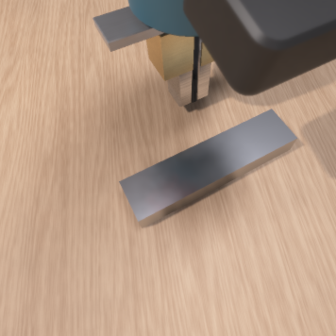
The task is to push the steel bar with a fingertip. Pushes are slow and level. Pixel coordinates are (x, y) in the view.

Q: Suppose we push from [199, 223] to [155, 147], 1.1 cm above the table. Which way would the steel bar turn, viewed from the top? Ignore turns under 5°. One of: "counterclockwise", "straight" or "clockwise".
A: clockwise
